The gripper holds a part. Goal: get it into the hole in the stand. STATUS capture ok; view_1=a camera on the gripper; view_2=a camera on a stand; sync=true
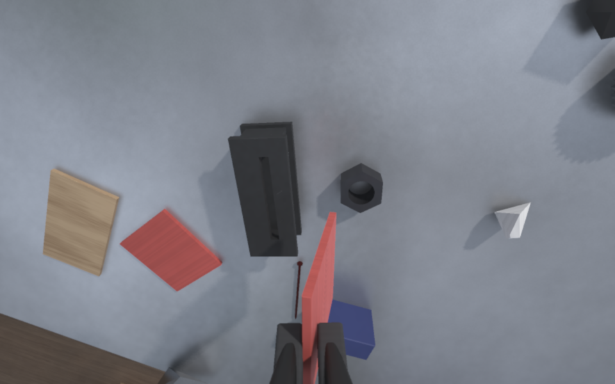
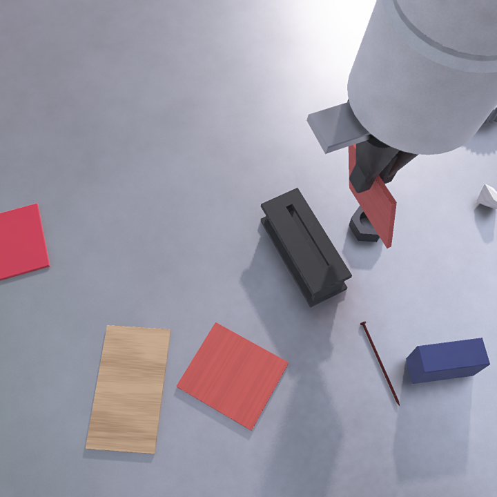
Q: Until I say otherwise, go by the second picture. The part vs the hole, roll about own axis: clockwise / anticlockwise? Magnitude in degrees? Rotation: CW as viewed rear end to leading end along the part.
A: clockwise, 3.0°

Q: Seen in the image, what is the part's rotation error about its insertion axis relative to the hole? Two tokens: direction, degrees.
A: clockwise 3.0

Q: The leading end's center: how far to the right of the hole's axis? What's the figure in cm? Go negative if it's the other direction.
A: 3.91

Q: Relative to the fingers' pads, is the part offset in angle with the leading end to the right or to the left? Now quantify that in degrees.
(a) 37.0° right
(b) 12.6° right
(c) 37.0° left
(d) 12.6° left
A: b

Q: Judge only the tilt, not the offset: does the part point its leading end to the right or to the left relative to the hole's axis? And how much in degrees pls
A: right, 8.4°

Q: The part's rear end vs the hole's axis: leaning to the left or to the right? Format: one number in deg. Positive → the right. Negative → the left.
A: -8.4

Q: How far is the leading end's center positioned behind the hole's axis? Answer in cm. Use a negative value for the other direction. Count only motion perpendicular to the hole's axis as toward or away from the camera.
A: 1.21

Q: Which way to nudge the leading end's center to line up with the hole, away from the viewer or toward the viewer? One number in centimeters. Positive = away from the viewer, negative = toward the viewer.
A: -1.21
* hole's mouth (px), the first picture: (269, 201)
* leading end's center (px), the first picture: (331, 257)
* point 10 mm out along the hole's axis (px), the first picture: (266, 209)
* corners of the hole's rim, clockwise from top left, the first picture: (258, 157), (268, 156), (279, 239), (270, 239)
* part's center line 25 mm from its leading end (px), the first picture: (323, 288)
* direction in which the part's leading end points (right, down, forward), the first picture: [0.21, -0.42, 0.88]
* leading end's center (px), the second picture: (369, 216)
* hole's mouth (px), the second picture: (307, 235)
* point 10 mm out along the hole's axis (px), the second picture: (308, 229)
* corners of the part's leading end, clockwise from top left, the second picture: (349, 188), (353, 186), (391, 246), (387, 248)
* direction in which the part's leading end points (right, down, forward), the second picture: [0.16, 0.42, 0.89]
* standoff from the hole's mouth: 2.89 cm
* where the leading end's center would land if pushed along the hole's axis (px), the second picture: (362, 234)
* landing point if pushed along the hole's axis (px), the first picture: (332, 226)

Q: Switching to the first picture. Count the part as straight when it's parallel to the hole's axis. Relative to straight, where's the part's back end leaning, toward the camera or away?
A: It's leaning toward the camera.

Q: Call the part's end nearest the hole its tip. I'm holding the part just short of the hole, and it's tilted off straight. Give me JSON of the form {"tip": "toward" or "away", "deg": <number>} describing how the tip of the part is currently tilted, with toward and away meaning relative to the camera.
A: {"tip": "away", "deg": 2.7}

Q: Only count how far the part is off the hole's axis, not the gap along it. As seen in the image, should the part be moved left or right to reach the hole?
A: Left

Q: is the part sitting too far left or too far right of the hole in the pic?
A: too far right

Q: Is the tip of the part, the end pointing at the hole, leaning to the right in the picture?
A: Yes

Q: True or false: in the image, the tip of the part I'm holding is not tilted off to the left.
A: True
